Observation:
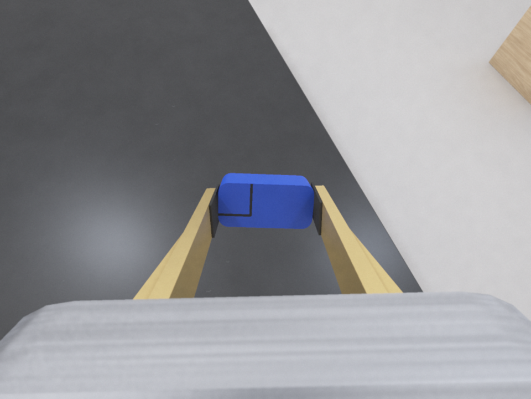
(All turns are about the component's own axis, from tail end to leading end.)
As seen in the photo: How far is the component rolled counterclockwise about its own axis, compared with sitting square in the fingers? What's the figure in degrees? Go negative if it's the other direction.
-4
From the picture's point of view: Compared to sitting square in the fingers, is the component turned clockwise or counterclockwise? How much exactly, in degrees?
4° clockwise
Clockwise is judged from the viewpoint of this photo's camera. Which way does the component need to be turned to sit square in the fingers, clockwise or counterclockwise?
counterclockwise
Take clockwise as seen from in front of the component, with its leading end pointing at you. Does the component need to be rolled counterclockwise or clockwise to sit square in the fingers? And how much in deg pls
4° clockwise
